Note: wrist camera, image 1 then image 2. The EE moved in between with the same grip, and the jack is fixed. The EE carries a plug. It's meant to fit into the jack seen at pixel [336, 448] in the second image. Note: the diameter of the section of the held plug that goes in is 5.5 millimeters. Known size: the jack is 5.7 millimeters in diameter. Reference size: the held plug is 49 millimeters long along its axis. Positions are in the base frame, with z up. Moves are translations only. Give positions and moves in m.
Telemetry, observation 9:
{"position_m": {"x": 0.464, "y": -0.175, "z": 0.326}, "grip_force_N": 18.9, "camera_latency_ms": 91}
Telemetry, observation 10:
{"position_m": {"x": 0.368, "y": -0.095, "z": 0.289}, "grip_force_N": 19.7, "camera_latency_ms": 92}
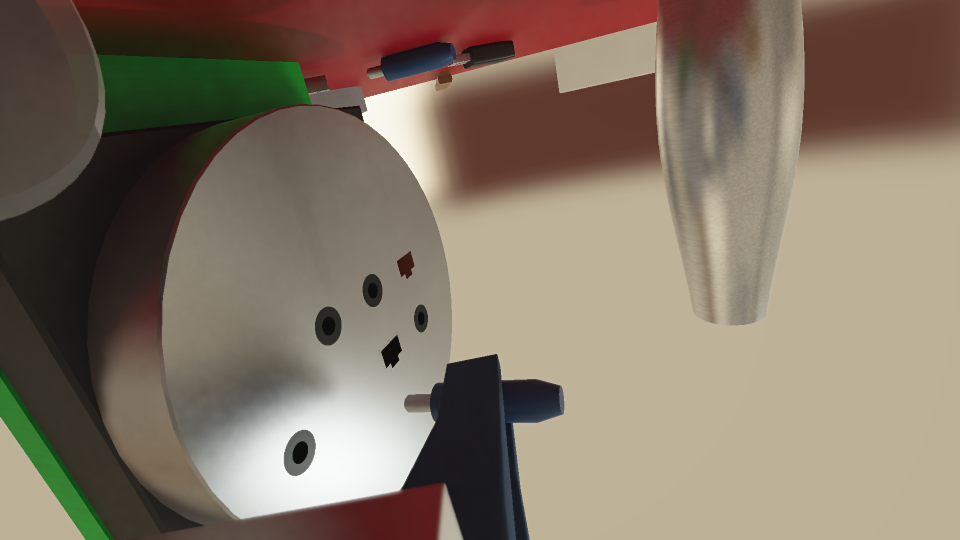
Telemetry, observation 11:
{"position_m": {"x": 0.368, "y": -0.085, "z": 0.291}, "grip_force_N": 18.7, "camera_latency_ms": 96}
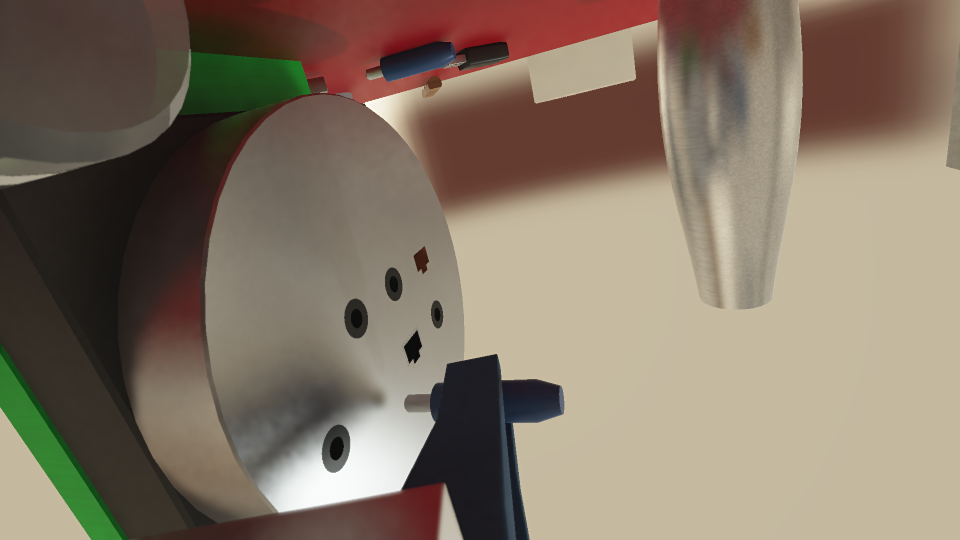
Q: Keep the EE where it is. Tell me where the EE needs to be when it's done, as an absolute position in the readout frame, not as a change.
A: {"x": 0.368, "y": -0.085, "z": 0.291}
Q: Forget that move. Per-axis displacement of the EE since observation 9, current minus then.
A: {"x": -0.096, "y": 0.090, "z": -0.035}
